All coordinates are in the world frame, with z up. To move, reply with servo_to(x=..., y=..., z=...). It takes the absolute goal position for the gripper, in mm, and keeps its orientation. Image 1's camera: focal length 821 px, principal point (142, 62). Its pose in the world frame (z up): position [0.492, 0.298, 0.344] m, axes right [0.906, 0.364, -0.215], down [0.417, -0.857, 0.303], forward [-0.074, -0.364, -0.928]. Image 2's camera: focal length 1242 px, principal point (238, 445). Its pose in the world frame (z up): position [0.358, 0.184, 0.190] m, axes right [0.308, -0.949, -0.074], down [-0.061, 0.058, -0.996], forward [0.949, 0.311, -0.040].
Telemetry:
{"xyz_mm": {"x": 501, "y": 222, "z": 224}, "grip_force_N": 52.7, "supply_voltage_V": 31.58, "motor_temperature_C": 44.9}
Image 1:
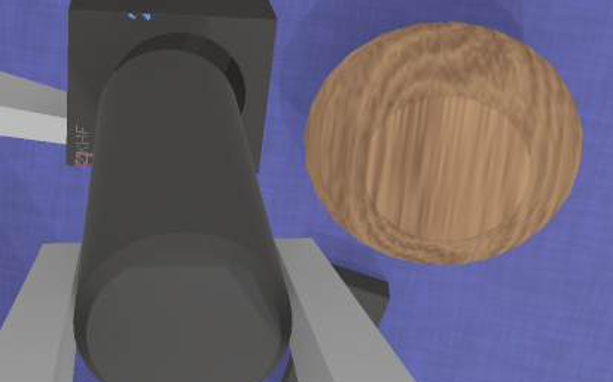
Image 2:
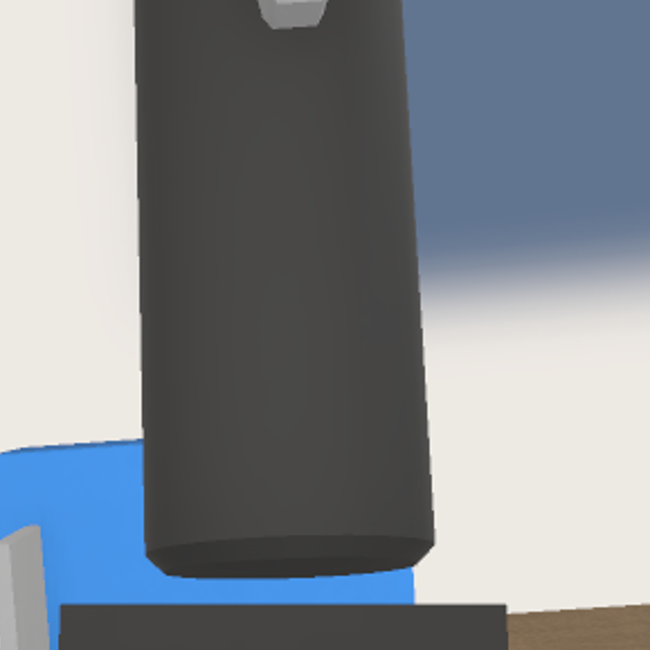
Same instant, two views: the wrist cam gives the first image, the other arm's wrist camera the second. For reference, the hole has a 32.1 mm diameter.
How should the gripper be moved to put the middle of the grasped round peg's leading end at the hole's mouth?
servo_to(x=502, y=224, z=219)
